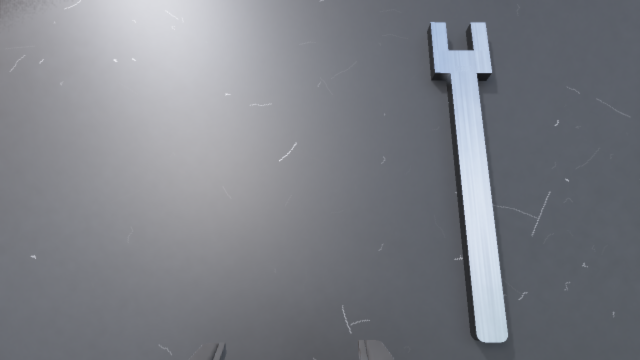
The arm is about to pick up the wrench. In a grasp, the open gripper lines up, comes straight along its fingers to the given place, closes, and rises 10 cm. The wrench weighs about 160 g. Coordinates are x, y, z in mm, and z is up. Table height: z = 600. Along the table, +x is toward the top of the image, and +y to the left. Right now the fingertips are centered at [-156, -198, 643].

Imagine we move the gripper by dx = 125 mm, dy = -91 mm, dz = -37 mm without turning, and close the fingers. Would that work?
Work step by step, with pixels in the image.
Open fingertips: [428, 87] and [516, 86]
Their height above the table: 6 mm
Way in: clear.
The fingers overlap it by 3 mm from their tips.
Width at the pads: 13 mm
Once gripped, the pads press on it head-on.
Weight: about 160 g
Center of mass: [469, 151]
The pads can hold that.
Answer: Yes.

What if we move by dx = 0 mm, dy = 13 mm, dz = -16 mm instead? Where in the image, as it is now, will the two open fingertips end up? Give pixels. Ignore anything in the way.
[201, 343] and [320, 341]
